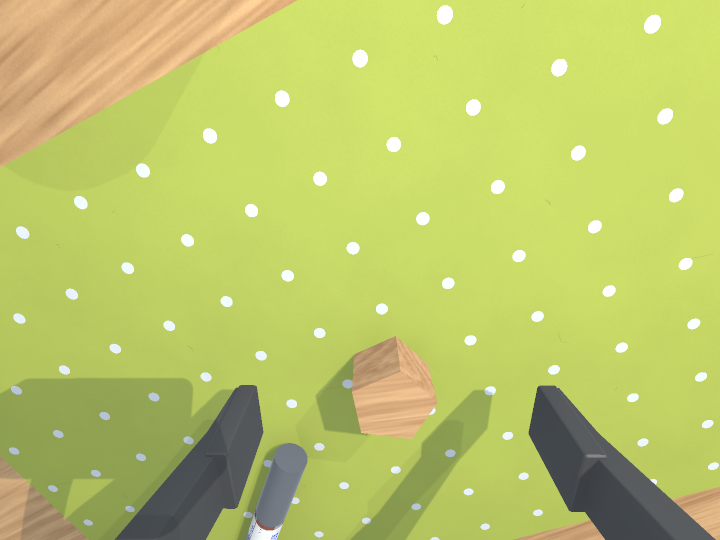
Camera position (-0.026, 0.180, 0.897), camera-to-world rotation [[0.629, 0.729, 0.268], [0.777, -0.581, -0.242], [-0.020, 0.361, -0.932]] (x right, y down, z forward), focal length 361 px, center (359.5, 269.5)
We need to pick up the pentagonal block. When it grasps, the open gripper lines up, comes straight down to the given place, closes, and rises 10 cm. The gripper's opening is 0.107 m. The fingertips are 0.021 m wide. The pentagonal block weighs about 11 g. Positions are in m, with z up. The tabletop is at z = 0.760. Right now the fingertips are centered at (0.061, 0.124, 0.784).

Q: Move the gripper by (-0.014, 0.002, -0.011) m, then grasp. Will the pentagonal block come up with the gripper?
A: Yes
